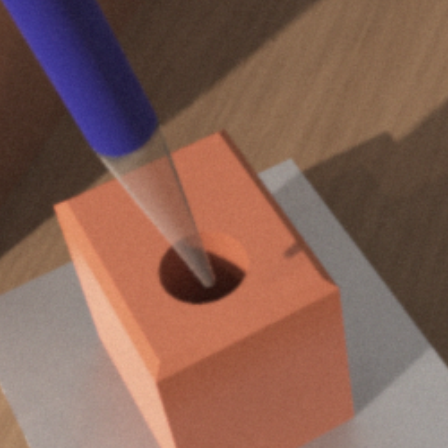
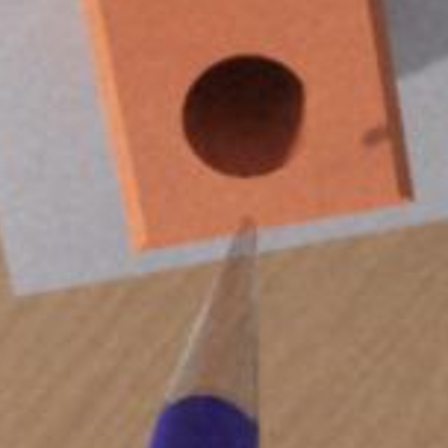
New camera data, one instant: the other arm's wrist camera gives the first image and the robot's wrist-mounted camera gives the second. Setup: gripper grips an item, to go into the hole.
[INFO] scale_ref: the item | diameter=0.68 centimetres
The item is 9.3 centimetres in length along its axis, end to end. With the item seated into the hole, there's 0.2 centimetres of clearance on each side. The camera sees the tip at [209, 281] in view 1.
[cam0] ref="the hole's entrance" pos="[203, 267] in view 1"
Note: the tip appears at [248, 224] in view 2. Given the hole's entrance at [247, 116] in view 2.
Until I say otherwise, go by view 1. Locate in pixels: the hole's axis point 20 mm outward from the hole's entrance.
[178, 159]
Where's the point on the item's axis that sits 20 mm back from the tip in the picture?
[157, 189]
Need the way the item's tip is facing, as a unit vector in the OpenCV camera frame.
[0.15, 0.56, 0.81]
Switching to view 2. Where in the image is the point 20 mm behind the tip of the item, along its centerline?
[223, 350]
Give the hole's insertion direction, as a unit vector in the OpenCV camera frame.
[-0.02, -0.25, 0.97]
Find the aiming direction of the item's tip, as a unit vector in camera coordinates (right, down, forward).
[0.14, -0.32, 0.94]
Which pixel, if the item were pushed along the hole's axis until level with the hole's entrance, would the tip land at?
[242, 196]
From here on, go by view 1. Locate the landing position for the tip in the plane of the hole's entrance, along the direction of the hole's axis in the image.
[216, 312]
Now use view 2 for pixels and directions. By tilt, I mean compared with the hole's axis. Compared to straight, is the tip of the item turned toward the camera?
Yes
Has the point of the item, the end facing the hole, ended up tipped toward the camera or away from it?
Toward the camera
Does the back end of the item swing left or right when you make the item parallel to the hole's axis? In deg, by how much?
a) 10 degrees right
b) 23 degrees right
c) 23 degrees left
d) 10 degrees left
a
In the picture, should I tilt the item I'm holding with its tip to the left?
Yes
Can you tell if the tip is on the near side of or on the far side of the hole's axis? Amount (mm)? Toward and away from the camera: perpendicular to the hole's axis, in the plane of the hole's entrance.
6.9 mm to the far side
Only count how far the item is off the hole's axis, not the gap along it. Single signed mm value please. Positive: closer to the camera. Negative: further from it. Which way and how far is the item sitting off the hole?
-6.9
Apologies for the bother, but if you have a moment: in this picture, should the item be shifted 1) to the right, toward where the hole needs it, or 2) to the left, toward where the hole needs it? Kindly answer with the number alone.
1
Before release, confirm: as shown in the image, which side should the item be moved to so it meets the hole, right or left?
Right
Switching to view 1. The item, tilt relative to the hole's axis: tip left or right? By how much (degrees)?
9 degrees right
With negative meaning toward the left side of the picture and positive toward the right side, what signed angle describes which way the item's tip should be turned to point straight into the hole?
-9°
